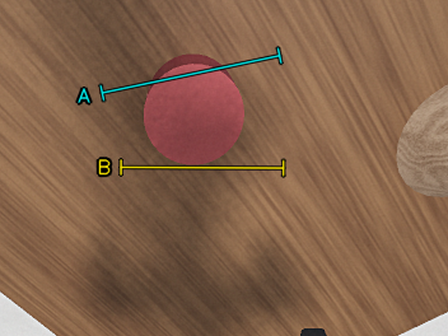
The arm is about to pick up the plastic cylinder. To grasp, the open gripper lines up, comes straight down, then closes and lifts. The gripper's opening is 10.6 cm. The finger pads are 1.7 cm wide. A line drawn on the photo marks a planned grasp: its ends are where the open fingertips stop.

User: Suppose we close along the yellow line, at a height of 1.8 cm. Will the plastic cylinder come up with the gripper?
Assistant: No
